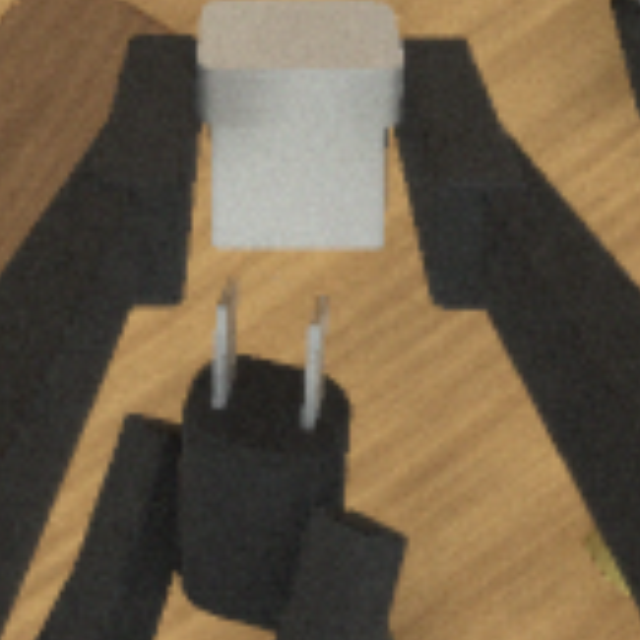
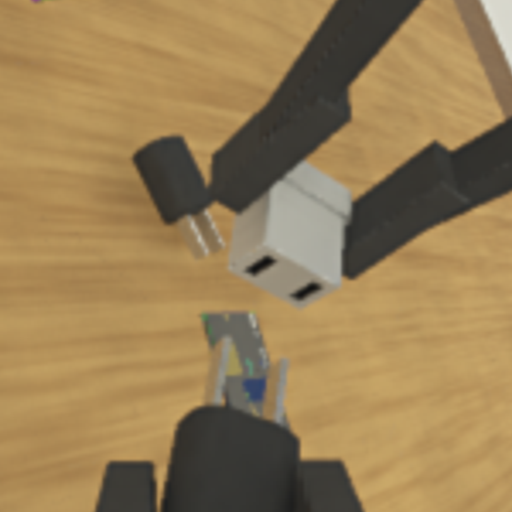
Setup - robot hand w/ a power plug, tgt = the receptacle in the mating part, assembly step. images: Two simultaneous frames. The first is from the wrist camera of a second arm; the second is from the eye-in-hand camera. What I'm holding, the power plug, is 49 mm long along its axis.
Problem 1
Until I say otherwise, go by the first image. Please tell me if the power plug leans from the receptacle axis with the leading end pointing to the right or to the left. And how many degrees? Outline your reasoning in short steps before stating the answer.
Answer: Leading end at (273, 300)
30 mm back along its center line: (263, 474)
If it were straight, that would be at (272, 474)
The difference has a component of 8.2 px to the left
At about 7.02 px/mm, that's 8.2 / 7.02 = 1.2 mm
Its back end leans asin(1.2 / 30) = 2° that way, so its leading end points to the right
Answer: 2° right
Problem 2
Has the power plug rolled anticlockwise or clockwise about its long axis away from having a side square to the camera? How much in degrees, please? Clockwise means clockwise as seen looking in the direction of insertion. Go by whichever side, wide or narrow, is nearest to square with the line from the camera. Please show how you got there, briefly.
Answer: Across its leading end, its midline runs from (222, 289) to (324, 311)
Square to the camera, that would run from (220, 296) to (325, 304)
So it's rolled about 11° anticlockwise
Answer: 11° anticlockwise
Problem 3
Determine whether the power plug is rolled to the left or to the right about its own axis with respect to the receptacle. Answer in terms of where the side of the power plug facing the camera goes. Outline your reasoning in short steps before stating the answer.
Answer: Across its leading end, its midline runs from (222, 289) to (324, 311)
Matched to the receptacle, that would run from (220, 298) to (325, 302)
So it's rolled about 14° to the left
Answer: Left
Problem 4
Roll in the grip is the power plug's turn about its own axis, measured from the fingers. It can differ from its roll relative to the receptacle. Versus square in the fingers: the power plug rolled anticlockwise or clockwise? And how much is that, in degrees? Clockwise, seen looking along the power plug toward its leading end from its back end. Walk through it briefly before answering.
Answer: Across its leading end, its midline runs from (222, 289) to (324, 311)
Square in the fingers, that would run from (231, 276) to (316, 325)
So it's rolled about 23° clockwise
Answer: 23° clockwise
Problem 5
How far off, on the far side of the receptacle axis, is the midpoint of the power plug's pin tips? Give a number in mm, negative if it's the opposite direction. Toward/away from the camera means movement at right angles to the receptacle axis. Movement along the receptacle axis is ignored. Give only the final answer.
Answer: 4.8
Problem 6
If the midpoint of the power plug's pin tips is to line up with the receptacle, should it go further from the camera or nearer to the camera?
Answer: Nearer
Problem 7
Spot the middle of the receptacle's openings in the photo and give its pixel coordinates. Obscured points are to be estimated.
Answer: (296, 215)
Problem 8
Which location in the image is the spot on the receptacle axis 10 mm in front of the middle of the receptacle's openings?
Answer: (295, 280)
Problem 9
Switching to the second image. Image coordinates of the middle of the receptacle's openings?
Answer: (283, 279)
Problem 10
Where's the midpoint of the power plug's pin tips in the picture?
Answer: (250, 352)
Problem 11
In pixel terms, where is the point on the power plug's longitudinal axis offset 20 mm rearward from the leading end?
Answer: (237, 443)
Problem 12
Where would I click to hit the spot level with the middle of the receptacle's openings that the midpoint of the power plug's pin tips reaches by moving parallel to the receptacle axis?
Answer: (258, 282)
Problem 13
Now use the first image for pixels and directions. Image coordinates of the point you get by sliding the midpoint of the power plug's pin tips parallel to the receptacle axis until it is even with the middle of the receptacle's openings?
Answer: (273, 191)
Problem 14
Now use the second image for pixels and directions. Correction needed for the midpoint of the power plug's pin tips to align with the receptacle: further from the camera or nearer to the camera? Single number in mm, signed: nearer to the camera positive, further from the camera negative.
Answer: 2.2
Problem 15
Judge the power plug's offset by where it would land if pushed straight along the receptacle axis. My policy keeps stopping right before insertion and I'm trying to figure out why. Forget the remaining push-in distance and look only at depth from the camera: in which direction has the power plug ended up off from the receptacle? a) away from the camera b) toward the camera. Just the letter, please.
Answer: a
